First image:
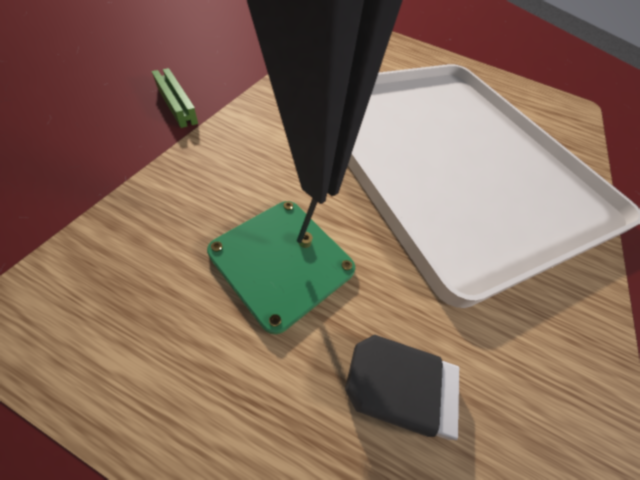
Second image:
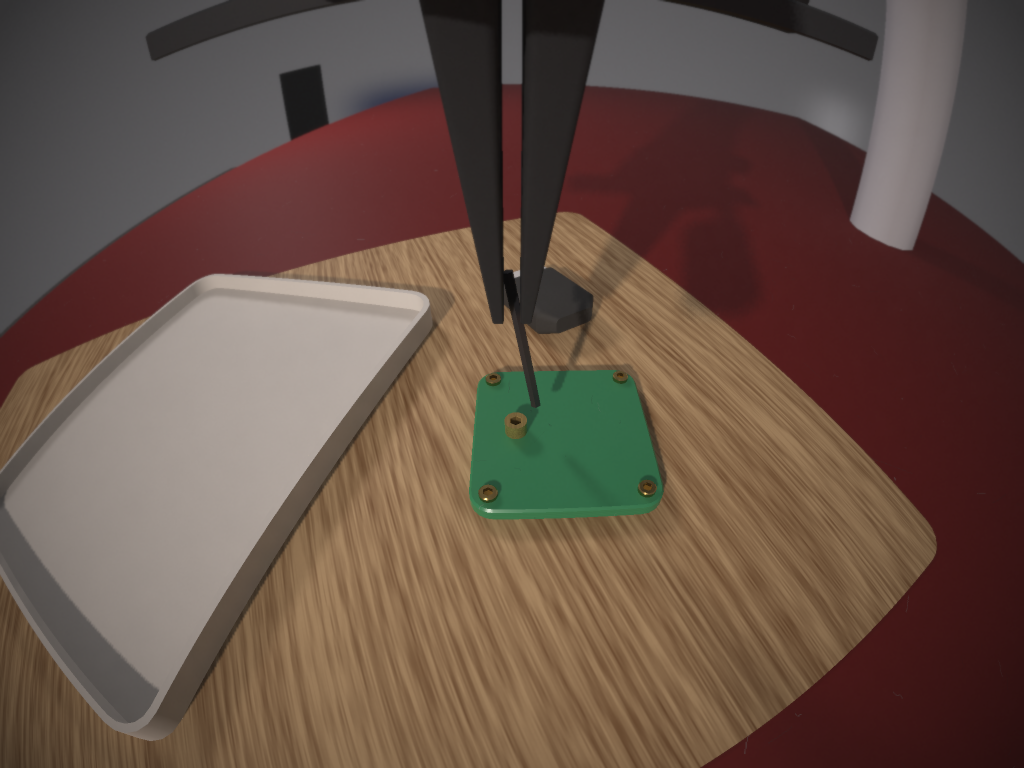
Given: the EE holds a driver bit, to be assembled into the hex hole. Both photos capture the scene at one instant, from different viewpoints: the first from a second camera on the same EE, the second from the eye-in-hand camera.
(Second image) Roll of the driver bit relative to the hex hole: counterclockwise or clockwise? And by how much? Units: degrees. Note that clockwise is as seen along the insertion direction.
Hard to tell from this view: probably between 26 degrees clockwise and 6 degrees counterclockwise. A closer look or another angle would help.
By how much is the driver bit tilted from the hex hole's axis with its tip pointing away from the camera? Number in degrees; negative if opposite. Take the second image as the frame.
-3
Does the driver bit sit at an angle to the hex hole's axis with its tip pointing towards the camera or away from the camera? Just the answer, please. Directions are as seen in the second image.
towards
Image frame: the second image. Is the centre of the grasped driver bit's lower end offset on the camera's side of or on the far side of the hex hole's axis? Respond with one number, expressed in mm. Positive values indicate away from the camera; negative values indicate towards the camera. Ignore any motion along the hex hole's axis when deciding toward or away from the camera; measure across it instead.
2
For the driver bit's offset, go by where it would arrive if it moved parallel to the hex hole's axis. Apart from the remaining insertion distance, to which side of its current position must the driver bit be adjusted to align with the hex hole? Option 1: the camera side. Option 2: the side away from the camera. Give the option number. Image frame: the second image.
1
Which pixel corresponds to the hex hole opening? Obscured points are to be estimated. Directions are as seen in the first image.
[305, 237]
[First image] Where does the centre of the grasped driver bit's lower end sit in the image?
[299, 241]
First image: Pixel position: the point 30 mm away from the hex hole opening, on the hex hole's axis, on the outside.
[311, 197]
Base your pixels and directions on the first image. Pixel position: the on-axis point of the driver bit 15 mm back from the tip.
[306, 221]
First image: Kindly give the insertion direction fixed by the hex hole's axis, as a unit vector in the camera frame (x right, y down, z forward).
[-0.12, 0.55, 0.83]
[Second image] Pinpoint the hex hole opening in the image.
[515, 420]
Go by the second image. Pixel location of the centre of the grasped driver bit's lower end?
[535, 405]
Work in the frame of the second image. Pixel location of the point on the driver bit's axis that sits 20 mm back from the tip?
[524, 350]
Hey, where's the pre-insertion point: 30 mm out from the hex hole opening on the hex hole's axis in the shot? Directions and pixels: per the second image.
[513, 339]
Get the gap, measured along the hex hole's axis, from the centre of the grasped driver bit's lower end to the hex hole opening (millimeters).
4
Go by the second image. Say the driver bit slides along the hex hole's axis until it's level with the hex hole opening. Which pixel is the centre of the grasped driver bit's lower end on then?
[535, 415]
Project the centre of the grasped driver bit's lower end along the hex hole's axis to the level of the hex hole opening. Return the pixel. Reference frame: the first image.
[298, 246]
